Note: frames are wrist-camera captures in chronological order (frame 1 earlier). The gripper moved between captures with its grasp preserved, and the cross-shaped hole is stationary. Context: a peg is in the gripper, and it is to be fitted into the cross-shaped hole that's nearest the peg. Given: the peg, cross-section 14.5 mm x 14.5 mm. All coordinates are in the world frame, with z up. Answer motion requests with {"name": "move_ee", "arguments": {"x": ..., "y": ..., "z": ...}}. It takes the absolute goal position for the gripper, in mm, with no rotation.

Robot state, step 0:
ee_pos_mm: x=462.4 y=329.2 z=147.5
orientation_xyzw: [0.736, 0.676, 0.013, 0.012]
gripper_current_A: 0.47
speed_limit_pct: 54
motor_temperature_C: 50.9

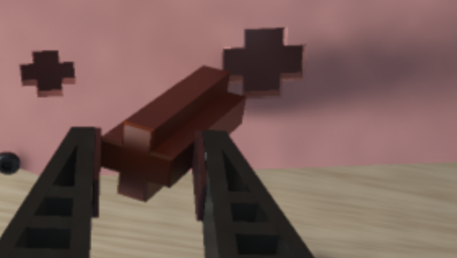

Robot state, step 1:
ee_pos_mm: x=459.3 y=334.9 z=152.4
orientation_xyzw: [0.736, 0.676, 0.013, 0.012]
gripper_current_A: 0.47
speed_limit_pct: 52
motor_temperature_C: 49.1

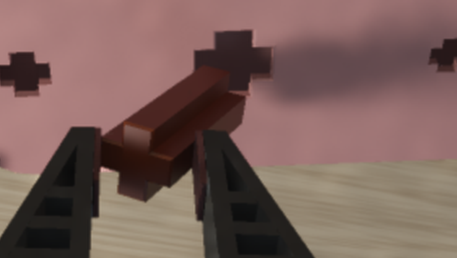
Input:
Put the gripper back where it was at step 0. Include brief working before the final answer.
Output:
Now at x=459.3 y=334.9 z=152.4
Move by x=3.1 y=-5.7 z=-4.9
x: 459.3 + 3.1 = 462.4
y: 334.9 - 5.7 = 329.2
z: 152.4 - 4.9 = 147.5
So: {"name": "move_ee", "arguments": {"x": 462.4, "y": 329.2, "z": 147.5}}
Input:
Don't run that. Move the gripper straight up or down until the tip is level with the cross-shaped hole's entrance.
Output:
{"name": "move_ee", "arguments": {"x": 459.3, "y": 334.9, "z": 142.5}}
